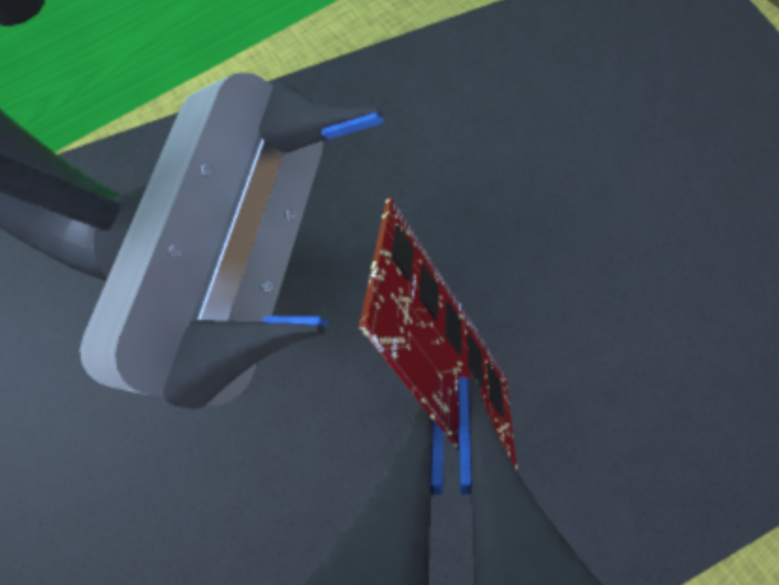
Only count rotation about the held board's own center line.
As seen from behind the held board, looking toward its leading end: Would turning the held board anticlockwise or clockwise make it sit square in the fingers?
Clockwise

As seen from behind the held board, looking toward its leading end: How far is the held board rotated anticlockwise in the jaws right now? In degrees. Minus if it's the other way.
+27
